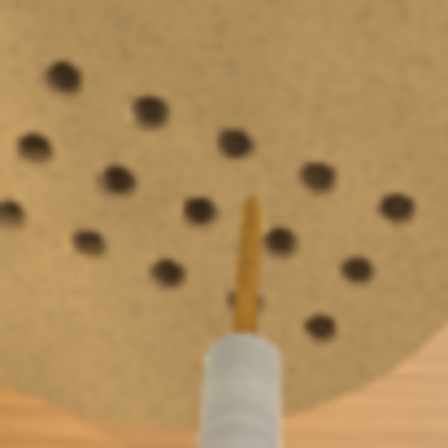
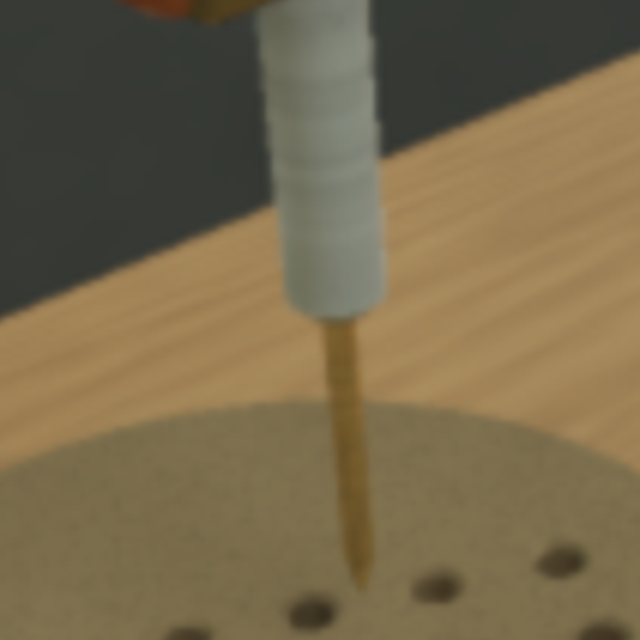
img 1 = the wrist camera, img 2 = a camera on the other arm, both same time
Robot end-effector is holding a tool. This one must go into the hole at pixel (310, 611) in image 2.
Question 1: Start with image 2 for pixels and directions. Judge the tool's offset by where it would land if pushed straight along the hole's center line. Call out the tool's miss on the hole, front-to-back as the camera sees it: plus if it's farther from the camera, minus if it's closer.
-3.2 mm

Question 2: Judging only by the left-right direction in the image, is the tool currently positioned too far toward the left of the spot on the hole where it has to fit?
No

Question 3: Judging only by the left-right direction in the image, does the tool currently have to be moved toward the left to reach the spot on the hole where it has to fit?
Yes

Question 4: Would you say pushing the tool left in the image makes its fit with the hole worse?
No
